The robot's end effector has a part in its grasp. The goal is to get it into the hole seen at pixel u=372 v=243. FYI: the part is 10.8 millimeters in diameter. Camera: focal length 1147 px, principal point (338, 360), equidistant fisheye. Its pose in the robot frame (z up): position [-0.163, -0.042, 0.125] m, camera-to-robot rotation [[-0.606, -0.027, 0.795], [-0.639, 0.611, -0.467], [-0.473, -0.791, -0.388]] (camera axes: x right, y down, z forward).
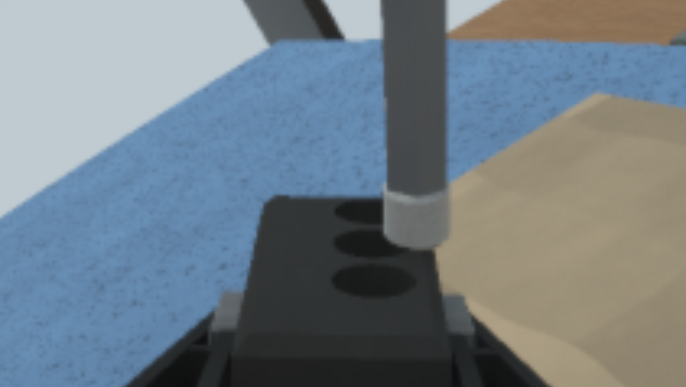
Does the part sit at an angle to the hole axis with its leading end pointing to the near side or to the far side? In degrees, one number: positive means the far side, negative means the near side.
8.4
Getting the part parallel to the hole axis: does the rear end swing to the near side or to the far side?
far side
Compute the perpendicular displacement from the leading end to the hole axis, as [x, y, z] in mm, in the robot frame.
[3.7, 5.3, 3.5]
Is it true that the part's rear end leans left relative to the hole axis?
yes
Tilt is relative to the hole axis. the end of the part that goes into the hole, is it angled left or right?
right
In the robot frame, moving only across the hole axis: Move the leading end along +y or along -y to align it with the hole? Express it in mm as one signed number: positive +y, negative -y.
5.3
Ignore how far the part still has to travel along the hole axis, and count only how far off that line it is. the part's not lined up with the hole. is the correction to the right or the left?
to the left
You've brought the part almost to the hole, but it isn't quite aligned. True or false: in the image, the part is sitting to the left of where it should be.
False
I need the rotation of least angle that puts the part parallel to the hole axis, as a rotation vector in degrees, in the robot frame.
[7, 3, 4]
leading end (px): (417, 236)
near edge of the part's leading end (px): (417, 250)
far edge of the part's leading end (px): (417, 223)
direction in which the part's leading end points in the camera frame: [0.05, 0.81, 0.58]
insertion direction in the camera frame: [-0.01, 0.89, 0.46]
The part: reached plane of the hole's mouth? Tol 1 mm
yes
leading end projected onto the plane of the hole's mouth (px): (417, 241)
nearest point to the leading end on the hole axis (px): (372, 238)
